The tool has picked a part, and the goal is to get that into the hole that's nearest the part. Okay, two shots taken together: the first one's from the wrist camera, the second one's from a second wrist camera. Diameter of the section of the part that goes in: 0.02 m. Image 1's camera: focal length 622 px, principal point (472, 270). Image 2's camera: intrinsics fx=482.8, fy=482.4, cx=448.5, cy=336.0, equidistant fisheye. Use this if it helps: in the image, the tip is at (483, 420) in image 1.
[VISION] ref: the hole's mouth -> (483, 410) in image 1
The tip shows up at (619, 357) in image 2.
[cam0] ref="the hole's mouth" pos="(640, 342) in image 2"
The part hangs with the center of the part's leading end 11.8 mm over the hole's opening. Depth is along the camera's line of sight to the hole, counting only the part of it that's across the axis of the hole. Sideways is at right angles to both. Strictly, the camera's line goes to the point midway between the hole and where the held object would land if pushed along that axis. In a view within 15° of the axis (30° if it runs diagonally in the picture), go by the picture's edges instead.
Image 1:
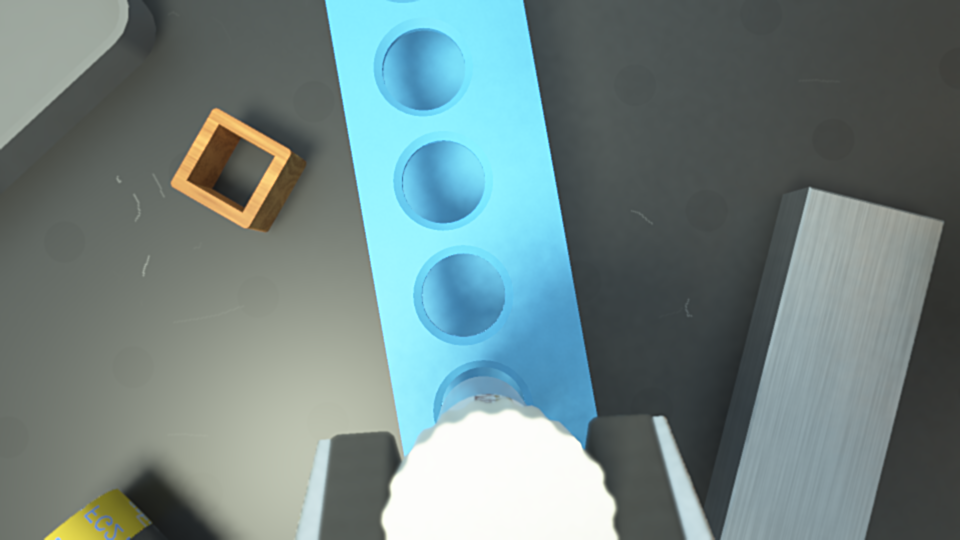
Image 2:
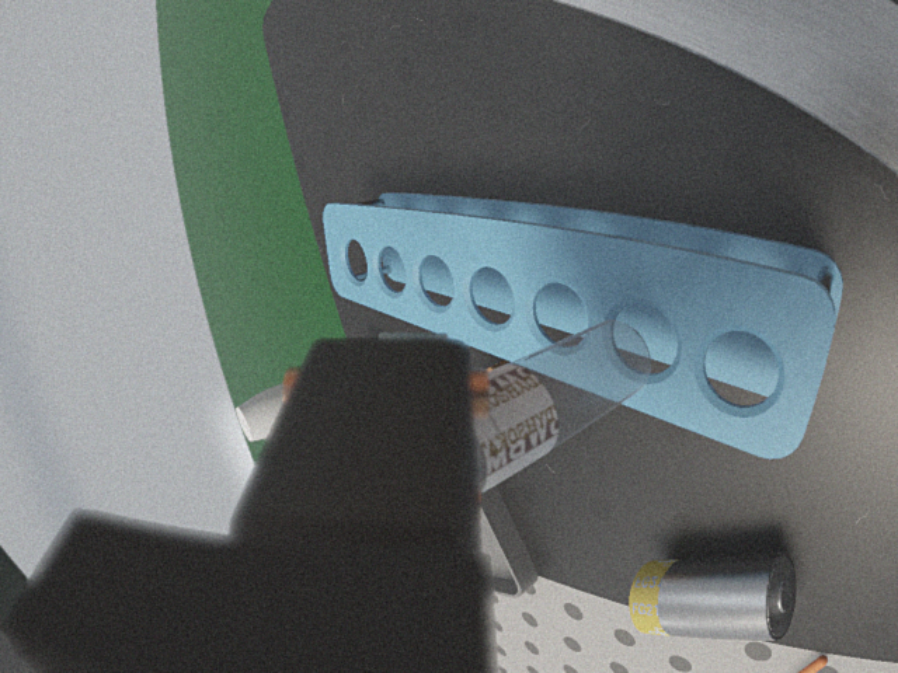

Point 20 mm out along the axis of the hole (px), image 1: (483, 430)
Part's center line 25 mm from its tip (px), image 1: (486, 441)
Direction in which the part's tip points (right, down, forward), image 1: [-0.01, 0.08, 1.00]
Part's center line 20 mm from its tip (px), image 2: (571, 383)
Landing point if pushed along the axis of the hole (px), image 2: (639, 342)
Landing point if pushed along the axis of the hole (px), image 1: (483, 409)
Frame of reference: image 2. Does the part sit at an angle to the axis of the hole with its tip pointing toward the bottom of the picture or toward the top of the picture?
Down
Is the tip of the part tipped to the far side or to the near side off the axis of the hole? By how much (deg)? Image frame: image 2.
1° to the near side
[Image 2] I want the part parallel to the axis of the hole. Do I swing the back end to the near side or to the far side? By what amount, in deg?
1° to the near side
